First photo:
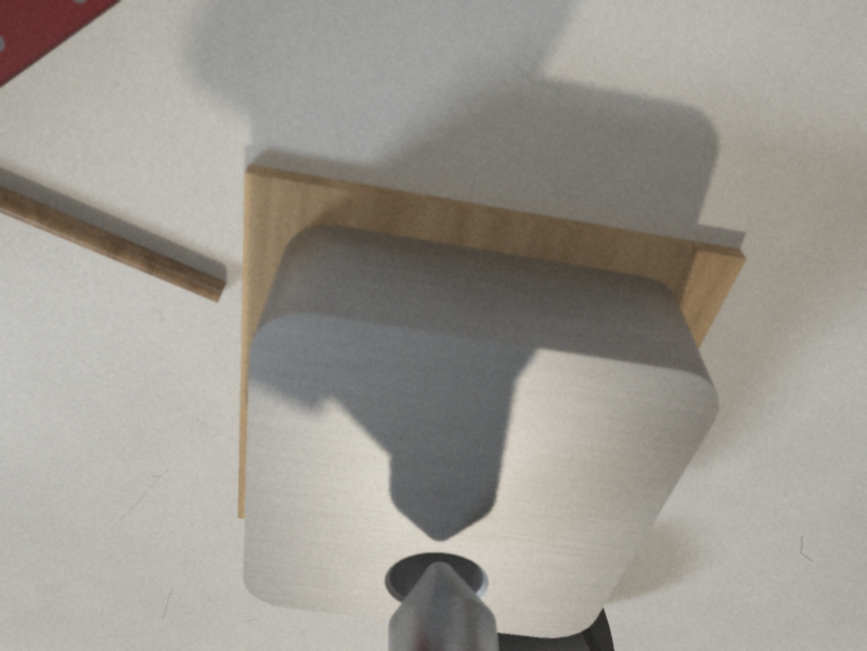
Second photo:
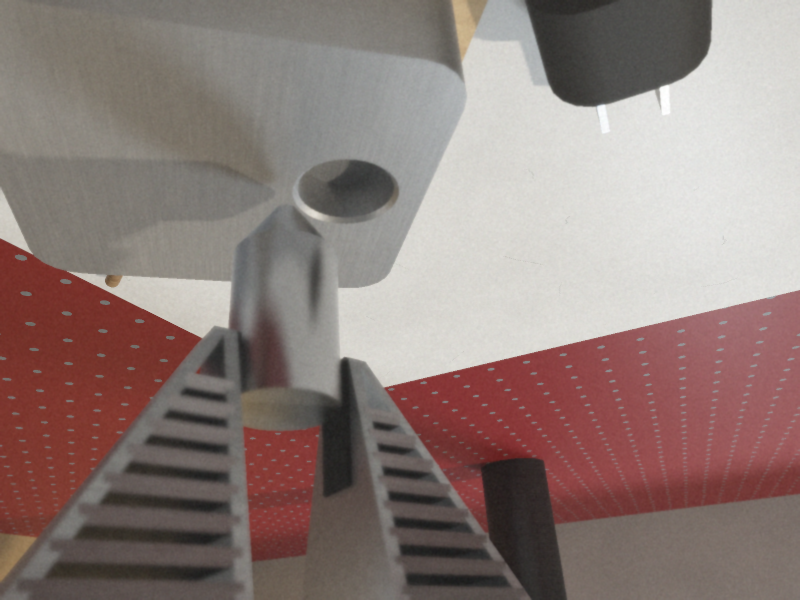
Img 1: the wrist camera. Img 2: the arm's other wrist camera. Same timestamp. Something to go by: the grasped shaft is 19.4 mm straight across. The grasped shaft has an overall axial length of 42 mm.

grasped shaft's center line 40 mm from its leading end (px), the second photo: (283, 400)
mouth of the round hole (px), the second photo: (346, 193)
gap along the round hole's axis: 4.5 mm

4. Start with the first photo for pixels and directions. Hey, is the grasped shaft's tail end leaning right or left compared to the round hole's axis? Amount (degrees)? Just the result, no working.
right, 3°
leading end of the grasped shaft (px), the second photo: (286, 211)
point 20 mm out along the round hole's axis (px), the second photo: (349, 279)
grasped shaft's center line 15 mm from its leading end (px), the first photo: (443, 644)
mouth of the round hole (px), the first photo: (436, 583)
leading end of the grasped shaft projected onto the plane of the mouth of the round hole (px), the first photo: (439, 548)

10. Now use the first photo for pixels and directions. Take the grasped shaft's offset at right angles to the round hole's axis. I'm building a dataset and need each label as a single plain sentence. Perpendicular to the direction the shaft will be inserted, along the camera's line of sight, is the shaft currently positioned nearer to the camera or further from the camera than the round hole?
It is positioned nearer to the camera.

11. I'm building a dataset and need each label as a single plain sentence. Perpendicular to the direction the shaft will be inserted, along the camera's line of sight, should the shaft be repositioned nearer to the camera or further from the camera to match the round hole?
It should be repositioned further from the camera.
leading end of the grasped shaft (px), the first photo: (439, 568)
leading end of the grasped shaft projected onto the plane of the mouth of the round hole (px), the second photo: (286, 193)
